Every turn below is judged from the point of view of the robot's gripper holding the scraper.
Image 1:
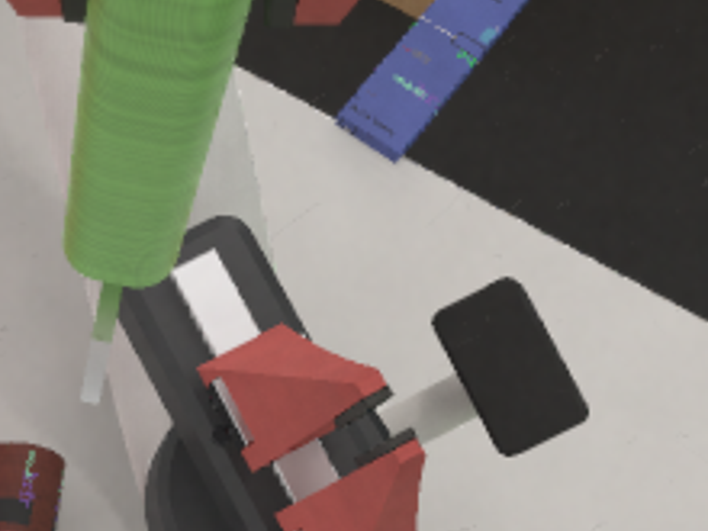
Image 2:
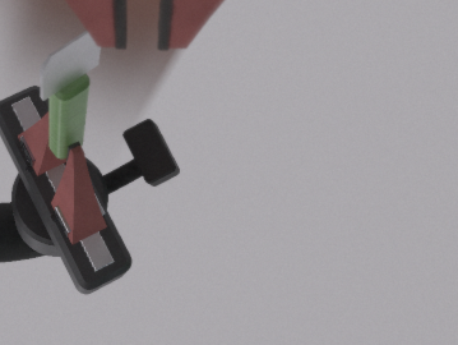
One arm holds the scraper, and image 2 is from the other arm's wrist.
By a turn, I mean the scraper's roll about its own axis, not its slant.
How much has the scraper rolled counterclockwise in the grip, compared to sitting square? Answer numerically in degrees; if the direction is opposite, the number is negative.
-8.9
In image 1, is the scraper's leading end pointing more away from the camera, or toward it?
away
